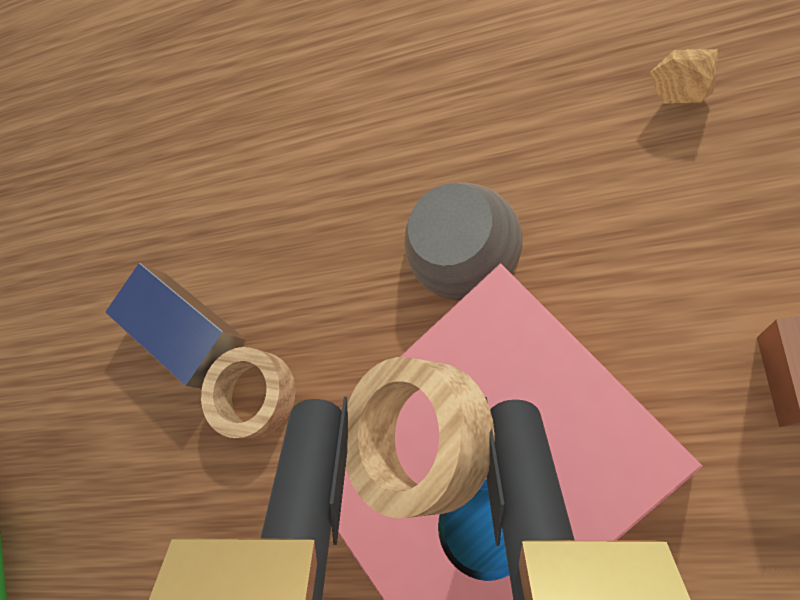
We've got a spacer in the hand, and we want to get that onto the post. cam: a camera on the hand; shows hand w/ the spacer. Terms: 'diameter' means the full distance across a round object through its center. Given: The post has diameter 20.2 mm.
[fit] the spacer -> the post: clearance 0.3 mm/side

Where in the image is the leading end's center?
[432, 436]

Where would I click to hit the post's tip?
[481, 530]

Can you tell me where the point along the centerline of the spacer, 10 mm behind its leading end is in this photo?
[400, 435]

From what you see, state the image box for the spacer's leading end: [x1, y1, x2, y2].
[378, 363, 495, 513]

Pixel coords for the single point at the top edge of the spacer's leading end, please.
[431, 363]

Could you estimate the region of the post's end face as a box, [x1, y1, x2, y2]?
[444, 489, 520, 572]

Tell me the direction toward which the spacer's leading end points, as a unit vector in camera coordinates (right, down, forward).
[0.66, 0.18, 0.73]

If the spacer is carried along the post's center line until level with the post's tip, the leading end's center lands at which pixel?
[444, 437]

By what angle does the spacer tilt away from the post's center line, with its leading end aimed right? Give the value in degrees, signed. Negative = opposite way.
22

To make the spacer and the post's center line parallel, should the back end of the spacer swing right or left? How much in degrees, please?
22° right

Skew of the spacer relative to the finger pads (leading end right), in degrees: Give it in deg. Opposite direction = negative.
40

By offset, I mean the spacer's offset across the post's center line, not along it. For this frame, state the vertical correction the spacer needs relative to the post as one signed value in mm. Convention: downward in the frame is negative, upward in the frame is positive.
-19 mm
